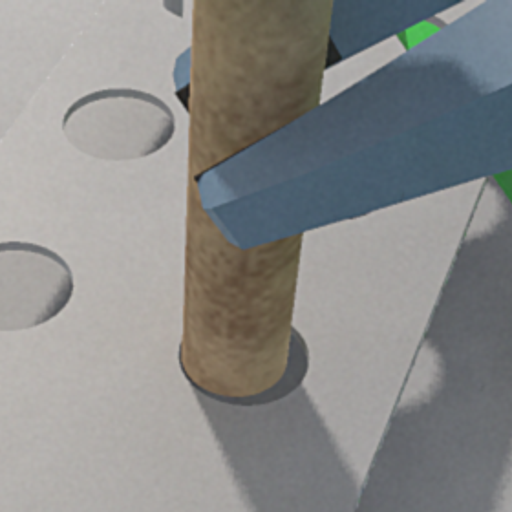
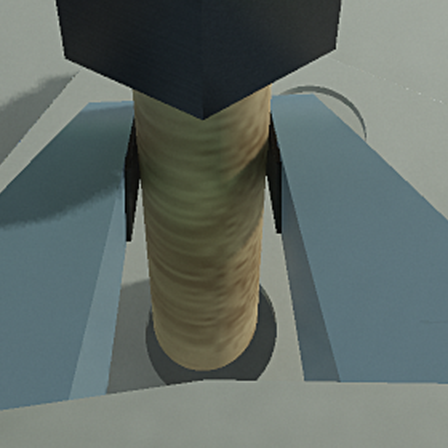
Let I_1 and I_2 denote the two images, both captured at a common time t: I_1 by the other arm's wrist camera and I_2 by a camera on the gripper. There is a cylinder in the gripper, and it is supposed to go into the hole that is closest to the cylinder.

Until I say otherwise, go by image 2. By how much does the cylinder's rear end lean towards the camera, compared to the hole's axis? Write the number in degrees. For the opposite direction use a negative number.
0
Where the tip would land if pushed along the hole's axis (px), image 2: (205, 316)
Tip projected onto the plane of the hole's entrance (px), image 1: (234, 360)
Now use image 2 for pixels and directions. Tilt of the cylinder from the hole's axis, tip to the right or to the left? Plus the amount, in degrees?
0°
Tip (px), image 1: (234, 356)
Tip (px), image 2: (205, 313)
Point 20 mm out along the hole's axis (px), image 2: (211, 269)
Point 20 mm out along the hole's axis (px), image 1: (251, 271)
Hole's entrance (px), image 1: (243, 355)
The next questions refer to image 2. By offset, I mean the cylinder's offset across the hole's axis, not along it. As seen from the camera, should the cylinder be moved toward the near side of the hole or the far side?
near
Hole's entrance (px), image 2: (211, 327)
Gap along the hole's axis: 1.1 mm
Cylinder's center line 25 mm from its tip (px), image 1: (242, 249)
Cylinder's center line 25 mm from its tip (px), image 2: (204, 238)
